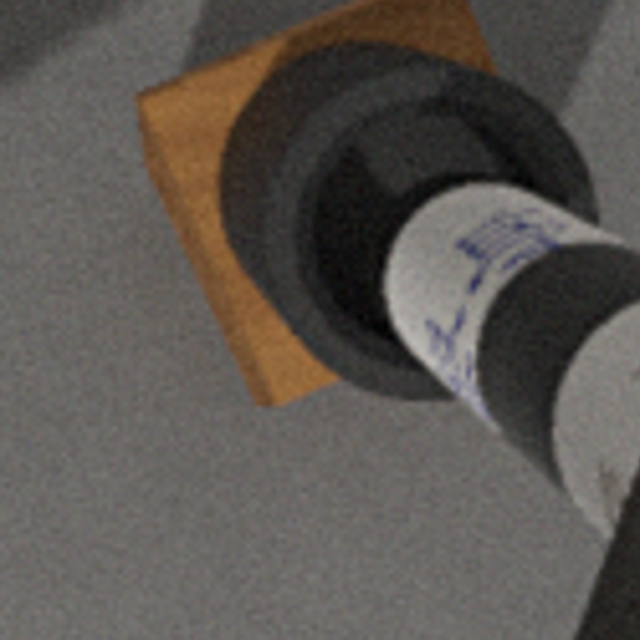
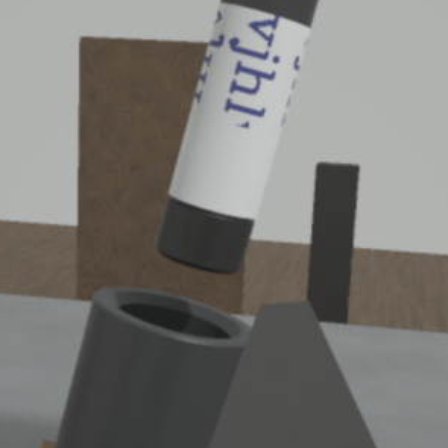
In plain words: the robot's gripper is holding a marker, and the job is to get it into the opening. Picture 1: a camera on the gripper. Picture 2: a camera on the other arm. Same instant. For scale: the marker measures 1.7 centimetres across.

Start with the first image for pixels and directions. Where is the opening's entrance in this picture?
(434, 235)
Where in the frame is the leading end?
(458, 263)
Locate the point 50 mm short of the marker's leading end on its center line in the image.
(602, 365)
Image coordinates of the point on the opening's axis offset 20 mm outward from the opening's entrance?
(479, 266)
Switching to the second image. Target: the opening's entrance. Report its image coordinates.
(176, 314)
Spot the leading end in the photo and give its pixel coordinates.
(196, 261)
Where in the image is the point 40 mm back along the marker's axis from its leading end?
(254, 52)
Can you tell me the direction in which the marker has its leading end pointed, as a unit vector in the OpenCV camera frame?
[-0.27, 0.94, 0.21]
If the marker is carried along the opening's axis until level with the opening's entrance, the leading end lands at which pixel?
(181, 315)
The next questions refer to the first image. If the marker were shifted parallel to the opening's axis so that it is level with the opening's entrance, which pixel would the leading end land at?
(434, 246)
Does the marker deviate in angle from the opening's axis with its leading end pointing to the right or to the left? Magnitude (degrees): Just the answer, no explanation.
left, 0.1 degrees
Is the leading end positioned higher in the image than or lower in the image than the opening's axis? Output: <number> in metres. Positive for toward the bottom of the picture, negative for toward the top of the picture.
0.0011
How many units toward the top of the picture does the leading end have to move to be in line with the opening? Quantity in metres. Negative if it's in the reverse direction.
0.0011
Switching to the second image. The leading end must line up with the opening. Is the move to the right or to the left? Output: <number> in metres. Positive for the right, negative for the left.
-0.0010
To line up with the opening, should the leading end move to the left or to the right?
left
